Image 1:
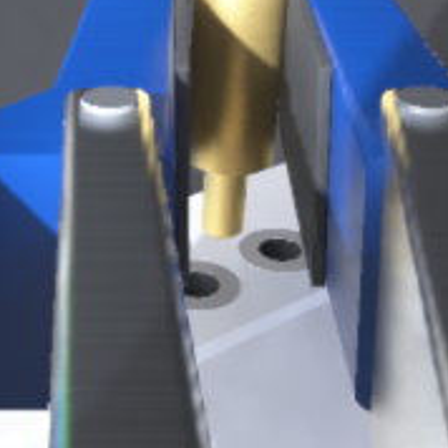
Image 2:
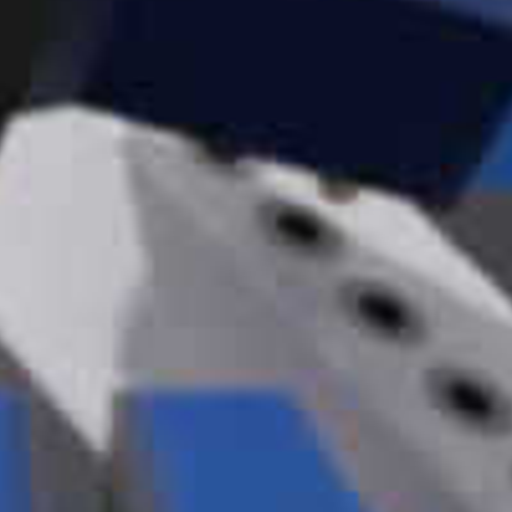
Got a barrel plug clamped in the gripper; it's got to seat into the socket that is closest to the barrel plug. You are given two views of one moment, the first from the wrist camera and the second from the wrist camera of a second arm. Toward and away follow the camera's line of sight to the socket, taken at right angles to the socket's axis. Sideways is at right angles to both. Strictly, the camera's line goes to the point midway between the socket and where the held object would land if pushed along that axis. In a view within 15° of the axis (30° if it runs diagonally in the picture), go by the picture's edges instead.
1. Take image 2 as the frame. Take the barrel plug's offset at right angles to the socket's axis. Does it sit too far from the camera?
No.
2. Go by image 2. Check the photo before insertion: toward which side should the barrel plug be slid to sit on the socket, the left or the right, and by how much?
The left, 1.5 mm
